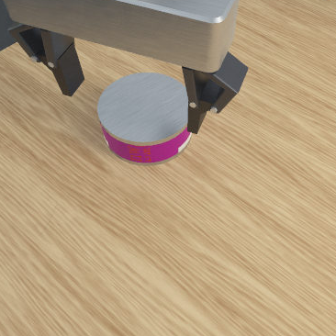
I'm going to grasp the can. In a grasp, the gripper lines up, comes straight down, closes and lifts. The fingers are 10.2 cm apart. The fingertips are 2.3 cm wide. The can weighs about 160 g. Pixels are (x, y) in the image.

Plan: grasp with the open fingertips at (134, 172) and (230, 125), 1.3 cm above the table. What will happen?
A finger catches its edge, and pushes it aside.
